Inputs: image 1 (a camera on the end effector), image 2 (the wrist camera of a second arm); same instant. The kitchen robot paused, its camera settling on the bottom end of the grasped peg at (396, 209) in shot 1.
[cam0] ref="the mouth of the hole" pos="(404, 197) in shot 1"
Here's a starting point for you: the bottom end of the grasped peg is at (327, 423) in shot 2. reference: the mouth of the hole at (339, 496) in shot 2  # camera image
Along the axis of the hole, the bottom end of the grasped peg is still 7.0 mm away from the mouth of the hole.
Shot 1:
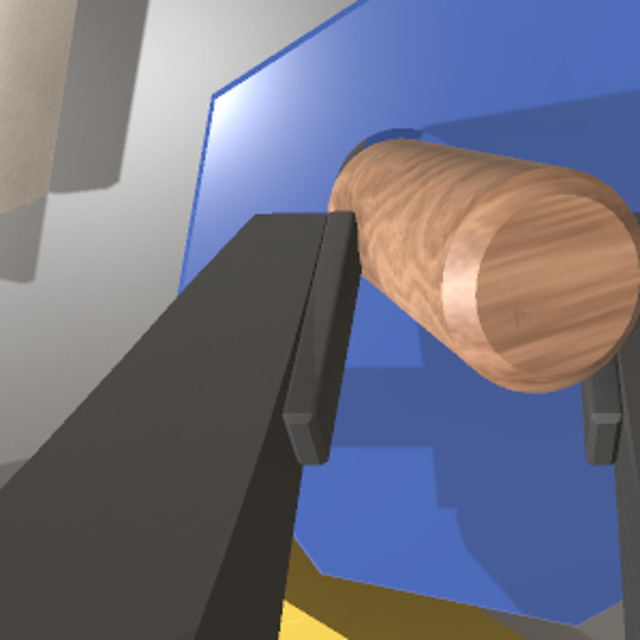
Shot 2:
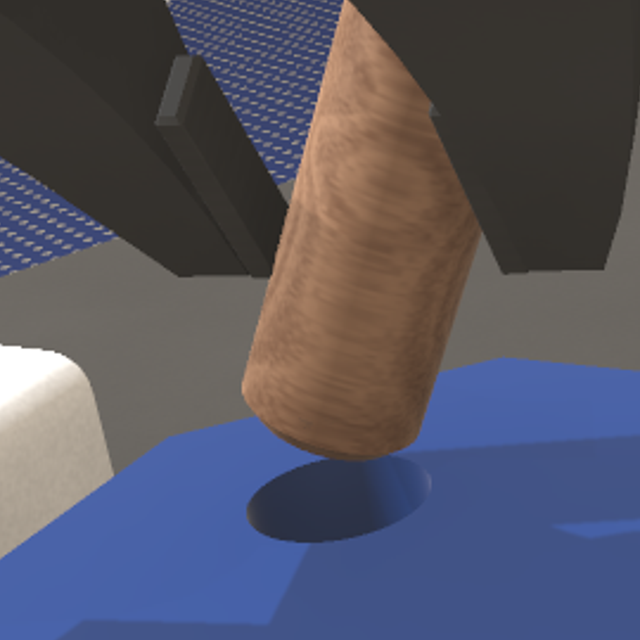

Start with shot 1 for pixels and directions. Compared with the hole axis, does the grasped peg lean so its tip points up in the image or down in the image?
Down
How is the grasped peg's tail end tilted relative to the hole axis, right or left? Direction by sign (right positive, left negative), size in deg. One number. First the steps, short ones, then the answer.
Tip at (396, 209)
30 mm back along its center line: (507, 260)
If it were straight, that would be at (339, 306)
The difference has a component of 164.0 px right
At about 13.49 px/mm, that's 164.0 / 13.49 = 12.2 mm
Its tail end leans asin(12.2 / 30) = 24° that way, so its tip points left
Final answer: 24
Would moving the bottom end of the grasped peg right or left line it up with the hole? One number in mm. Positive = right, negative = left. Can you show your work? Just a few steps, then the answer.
Tip at (396, 209), hole at (404, 197)
Gap along the axis ≈ 7.0 mm
Pushed straight in, it lands at (405, 194)
Its miss has a component of 1.1 px right
Scale that way ≈ 8.65 px/mm
Offset = 1.1 / 8.65 = 0.1 mm
Final answer: -0.1
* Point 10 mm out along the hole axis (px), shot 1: (391, 218)
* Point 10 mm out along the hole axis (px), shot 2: (318, 392)
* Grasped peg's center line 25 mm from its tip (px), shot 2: (404, 155)
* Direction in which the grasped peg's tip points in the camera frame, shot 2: [-0.31, 0.84, 0.45]
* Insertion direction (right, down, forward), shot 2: [0.11, 0.88, 0.46]
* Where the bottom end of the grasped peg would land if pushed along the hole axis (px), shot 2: (341, 495)
